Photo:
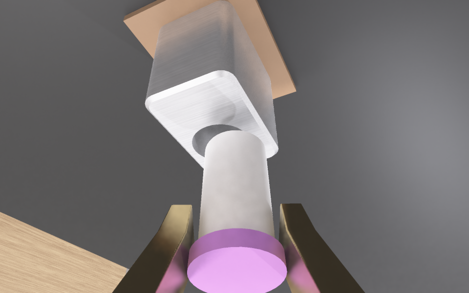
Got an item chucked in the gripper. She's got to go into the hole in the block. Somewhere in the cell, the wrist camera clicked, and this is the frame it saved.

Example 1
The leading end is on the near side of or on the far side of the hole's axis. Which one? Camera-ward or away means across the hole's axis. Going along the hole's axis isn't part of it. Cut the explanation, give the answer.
near side
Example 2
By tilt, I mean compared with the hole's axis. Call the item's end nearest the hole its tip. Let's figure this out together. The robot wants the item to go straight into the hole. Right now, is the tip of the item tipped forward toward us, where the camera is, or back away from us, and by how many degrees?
Back away from us, 9.7 degrees.
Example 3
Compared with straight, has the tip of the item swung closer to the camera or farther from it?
farther
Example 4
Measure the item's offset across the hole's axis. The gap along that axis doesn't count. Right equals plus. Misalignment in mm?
7 mm
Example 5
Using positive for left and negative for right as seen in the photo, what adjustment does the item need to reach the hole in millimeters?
+7 mm
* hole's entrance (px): x=220, y=143
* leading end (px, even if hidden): x=235, y=152
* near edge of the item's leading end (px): x=235, y=131
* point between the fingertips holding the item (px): x=236, y=225
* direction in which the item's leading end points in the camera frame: [-0.01, -0.67, 0.74]
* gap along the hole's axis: 10 mm
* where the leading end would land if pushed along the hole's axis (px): x=235, y=135
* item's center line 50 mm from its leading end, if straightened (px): x=237, y=257
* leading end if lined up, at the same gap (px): x=220, y=160
